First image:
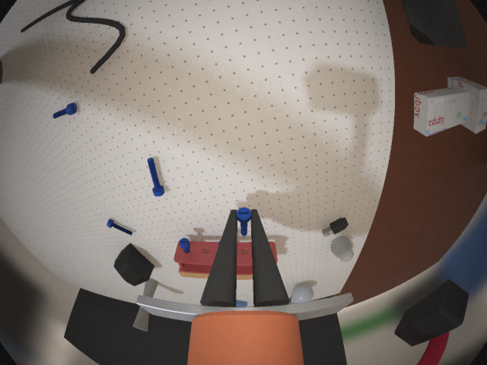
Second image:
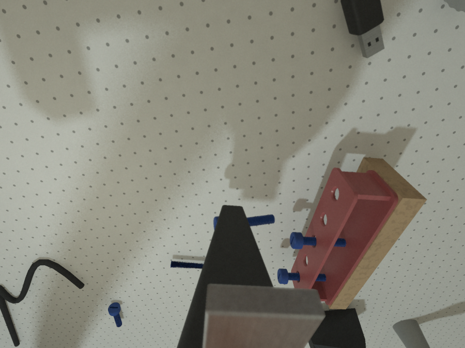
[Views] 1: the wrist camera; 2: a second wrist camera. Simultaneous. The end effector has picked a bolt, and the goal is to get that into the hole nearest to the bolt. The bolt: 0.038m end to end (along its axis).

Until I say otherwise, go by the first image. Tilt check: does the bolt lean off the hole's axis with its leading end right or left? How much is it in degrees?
0°
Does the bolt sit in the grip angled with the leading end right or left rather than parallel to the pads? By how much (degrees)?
0°
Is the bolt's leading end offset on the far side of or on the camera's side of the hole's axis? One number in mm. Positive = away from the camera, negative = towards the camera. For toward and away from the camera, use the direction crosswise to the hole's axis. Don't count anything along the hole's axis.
-1.1
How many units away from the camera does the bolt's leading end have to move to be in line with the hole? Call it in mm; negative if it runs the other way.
1.1
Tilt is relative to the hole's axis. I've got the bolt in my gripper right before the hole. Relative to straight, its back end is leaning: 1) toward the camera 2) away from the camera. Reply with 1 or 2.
1
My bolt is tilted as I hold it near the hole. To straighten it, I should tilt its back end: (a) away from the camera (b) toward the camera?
a
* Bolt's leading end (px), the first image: (244, 233)
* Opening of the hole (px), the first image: (244, 251)
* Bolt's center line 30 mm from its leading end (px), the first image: (243, 217)
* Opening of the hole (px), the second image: (323, 219)
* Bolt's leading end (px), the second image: (272, 218)
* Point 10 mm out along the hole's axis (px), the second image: (308, 218)
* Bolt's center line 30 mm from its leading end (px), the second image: (227, 224)
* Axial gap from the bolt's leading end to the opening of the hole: 33.4 mm
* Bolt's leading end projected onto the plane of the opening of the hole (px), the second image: (323, 221)
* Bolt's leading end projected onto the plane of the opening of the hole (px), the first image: (244, 252)
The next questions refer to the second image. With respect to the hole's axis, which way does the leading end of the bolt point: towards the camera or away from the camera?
Away
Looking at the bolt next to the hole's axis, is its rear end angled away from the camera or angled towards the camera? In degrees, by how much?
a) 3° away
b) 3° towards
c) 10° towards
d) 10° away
c
